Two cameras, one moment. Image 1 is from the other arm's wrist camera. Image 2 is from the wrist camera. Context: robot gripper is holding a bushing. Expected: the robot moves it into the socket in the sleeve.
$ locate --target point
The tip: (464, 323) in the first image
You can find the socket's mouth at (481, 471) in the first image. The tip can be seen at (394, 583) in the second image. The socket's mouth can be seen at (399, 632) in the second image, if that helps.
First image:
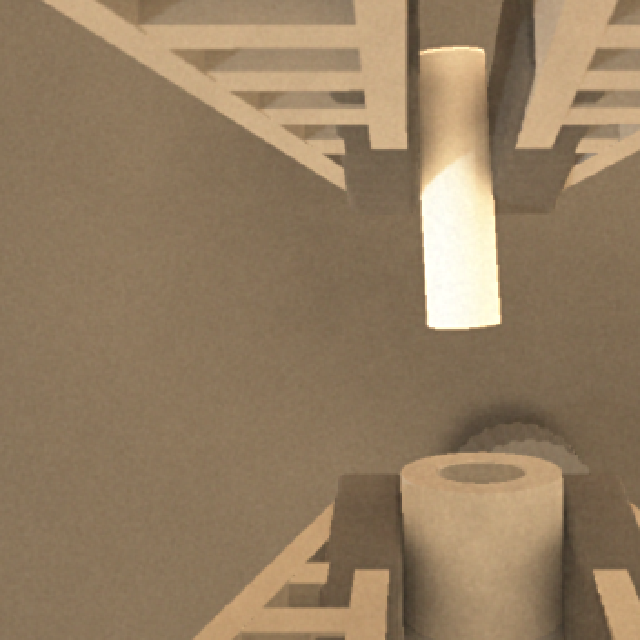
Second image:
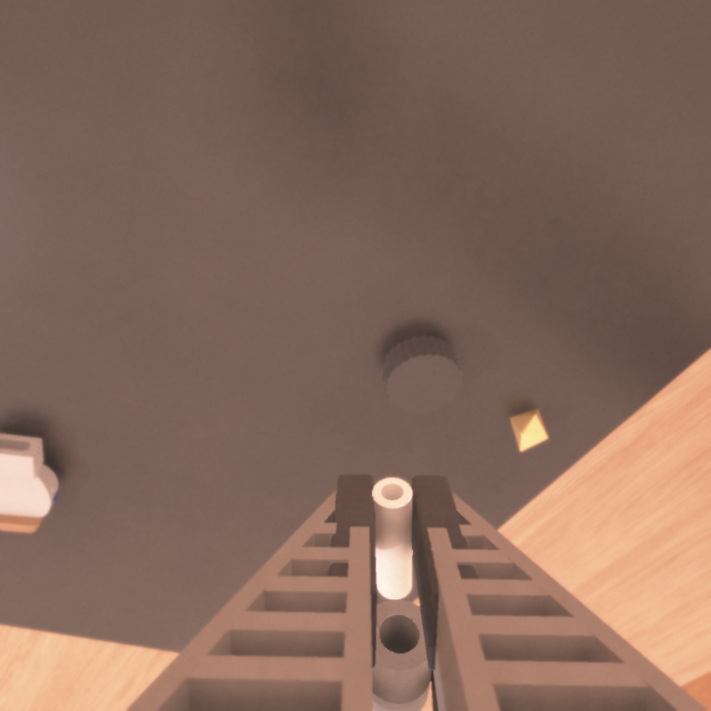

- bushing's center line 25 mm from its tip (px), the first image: (451, 96)
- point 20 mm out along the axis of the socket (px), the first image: (479, 287)
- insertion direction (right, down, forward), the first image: [0.01, 1.00, 0.03]
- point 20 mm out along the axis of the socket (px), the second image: (402, 581)
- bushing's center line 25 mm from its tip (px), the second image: (392, 508)
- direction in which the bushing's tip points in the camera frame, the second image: [0.05, 0.83, 0.55]
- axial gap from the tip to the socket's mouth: 15.8 mm
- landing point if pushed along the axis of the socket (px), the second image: (392, 623)
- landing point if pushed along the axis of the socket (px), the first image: (466, 466)
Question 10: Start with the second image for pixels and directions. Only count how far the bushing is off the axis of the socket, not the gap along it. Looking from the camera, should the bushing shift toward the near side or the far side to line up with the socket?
Near side
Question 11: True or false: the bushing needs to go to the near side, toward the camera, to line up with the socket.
True
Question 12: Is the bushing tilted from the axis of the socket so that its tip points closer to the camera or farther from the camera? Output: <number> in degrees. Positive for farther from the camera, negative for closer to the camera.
0
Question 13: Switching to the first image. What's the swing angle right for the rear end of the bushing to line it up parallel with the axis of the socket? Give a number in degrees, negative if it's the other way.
3
